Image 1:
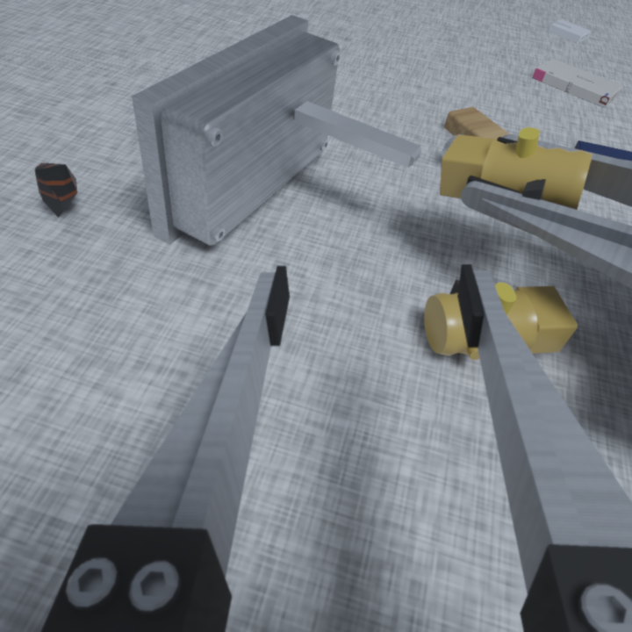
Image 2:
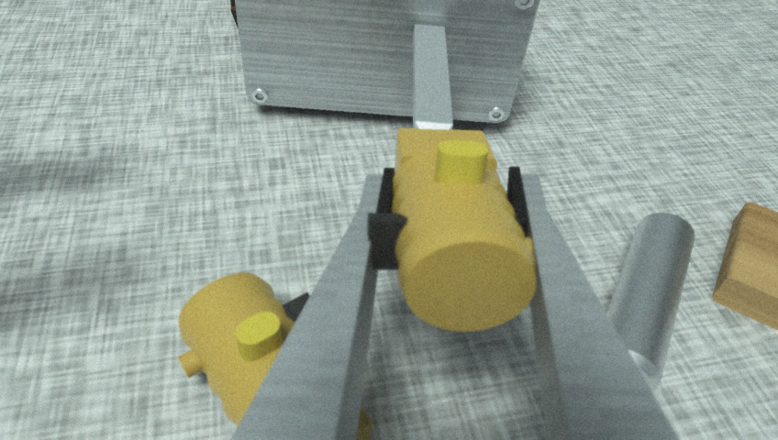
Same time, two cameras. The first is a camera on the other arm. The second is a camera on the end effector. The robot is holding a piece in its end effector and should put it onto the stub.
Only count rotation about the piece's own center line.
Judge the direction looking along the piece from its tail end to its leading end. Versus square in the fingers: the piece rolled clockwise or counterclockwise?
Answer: clockwise
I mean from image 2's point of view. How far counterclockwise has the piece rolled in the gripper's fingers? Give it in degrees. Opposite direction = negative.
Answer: -6
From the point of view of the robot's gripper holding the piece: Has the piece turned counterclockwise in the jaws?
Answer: no
